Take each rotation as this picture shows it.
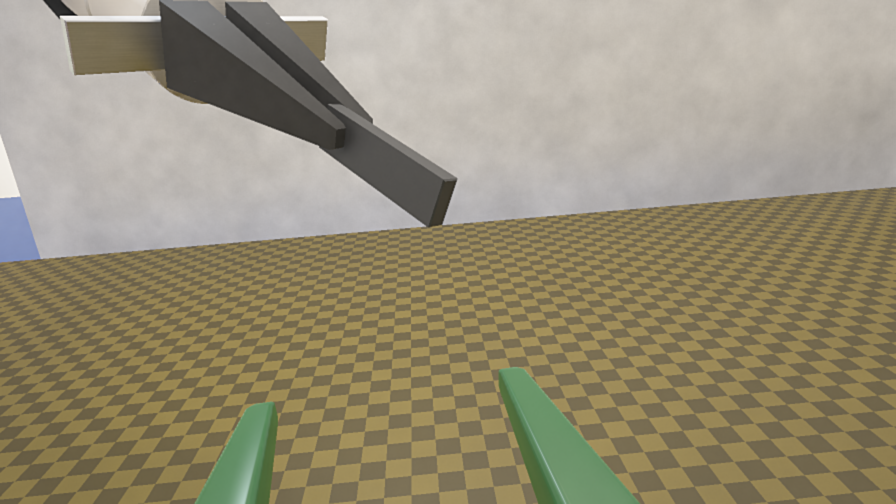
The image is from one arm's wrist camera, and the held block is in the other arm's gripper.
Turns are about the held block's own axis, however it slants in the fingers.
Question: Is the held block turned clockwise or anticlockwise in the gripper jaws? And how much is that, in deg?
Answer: clockwise, 9 degrees
